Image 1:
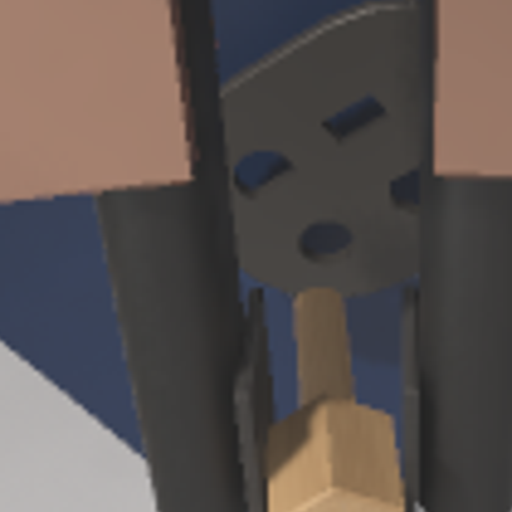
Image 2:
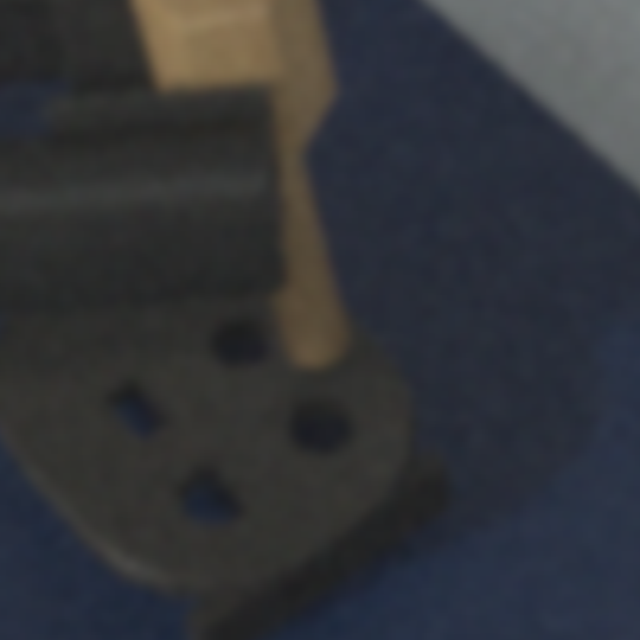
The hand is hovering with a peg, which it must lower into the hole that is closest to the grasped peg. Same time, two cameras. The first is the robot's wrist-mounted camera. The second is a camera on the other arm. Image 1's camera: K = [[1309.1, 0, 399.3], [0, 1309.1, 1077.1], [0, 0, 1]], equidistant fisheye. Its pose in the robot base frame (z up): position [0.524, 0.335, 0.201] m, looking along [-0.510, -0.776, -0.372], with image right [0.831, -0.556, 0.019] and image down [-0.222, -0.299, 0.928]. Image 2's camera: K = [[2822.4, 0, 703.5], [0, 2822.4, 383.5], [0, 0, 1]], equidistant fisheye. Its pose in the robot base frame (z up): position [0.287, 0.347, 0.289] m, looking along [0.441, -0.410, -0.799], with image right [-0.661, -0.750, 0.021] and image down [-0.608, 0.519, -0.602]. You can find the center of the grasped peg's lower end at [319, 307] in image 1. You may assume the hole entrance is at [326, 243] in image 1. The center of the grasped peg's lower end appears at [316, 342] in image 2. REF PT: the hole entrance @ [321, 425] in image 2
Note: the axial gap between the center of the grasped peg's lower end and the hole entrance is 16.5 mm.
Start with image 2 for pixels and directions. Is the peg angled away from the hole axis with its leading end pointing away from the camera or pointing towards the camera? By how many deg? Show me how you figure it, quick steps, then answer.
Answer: Leading end at [316, 342]
50 mm back along its center line: [228, 11]
If it were straight, that would be at [273, 29]
The difference has a component of 26.0 px away from the camera
At about 7.18 px/mm, that's 26.0 / 7.18 = 3.6 mm
Its tail end leans asin(3.6 / 50) = 4° that way, so its leading end points towards the camera
Final answer: towards, 4 degrees

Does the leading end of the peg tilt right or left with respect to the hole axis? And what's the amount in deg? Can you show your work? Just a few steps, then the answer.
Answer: Leading end at [316, 342]
50 mm back along its center line: [228, 11]
If it were straight, that would be at [273, 29]
The difference has a component of 43.0 px left
At about 10.15 px/mm, that's 43.0 / 10.15 = 4.2 mm
Its tail end leans asin(4.2 / 50) = 5° that way, so its leading end points right
Final answer: right, 5 degrees

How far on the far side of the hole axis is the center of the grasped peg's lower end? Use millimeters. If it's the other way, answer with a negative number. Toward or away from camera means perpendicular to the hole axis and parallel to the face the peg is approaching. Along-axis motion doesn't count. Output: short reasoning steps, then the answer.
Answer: Image 2: leading end at [316, 342], hole at [321, 425]
Image 1: leading end at [319, 307], hole at [326, 243]
Let g be the gap along the axis, d the offset away from image 2's camera, and s the offset to the right in image 2
s ≈ 0.8 mm
In image 2 it looks 9.2 mm out along the axis: 0.6 g + 0.8 d = 9.2
In image 1 it looks -0.7 mm across the axis (right is positive): 0.99 d + 0.13 s = -0.7
Solving: g = 16.4 mm, d = -0.8 mm
Final answer: -0.8
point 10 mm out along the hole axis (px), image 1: [325, 278]
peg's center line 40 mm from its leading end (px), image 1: [333, 466]
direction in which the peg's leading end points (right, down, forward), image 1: [-0.09, -0.89, 0.45]
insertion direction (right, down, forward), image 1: [-0.02, -0.93, 0.37]
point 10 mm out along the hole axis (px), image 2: [313, 372]
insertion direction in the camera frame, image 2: [-0.02, 0.60, 0.80]
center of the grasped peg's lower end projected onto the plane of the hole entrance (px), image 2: [329, 429]
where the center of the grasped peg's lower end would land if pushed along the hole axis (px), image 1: [321, 248]

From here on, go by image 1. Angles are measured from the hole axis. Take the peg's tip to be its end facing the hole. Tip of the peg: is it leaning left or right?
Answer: Left.

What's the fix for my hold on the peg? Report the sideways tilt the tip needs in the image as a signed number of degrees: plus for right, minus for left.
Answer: 3°
